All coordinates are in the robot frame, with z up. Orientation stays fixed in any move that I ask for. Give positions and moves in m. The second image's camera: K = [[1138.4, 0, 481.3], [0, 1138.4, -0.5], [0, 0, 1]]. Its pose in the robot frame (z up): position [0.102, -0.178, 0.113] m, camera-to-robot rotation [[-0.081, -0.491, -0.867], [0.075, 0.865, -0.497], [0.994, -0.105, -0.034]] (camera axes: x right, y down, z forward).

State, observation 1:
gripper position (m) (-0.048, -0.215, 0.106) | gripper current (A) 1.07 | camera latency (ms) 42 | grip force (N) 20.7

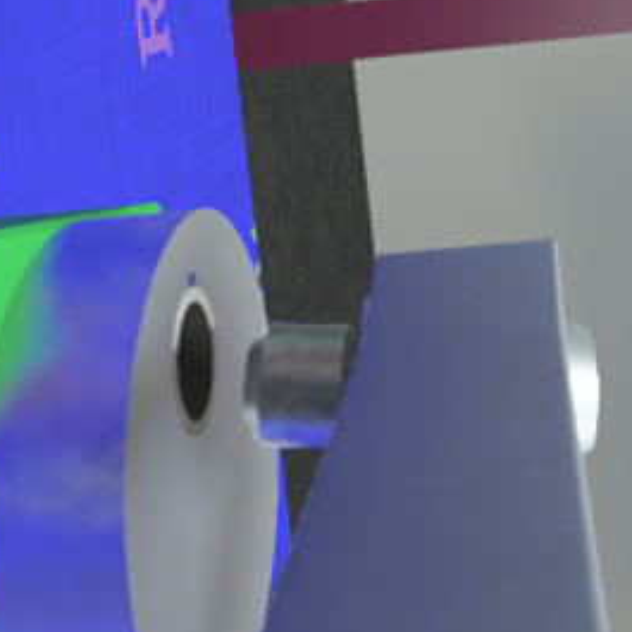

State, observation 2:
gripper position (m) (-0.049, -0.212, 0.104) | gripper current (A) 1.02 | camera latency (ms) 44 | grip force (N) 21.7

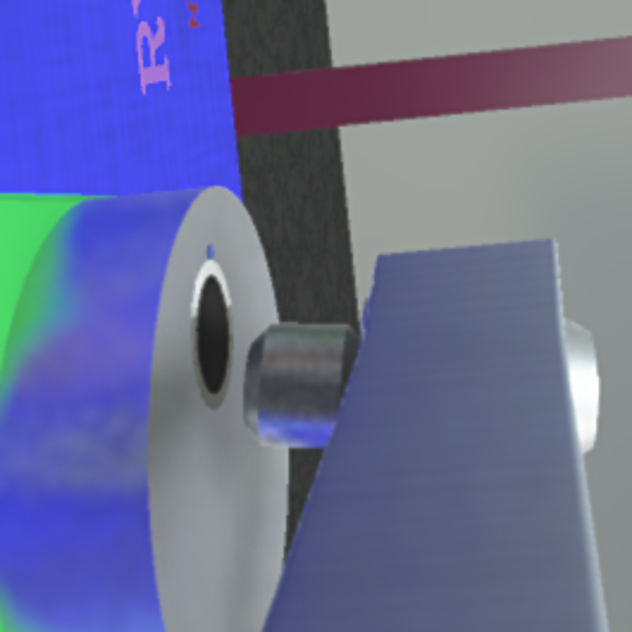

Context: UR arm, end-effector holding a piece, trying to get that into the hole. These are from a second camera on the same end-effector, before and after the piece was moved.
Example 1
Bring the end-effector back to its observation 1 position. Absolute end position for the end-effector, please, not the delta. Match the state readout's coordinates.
(-0.048, -0.215, 0.106)
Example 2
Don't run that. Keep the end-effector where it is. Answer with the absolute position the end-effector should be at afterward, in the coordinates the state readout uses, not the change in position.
(-0.049, -0.212, 0.104)
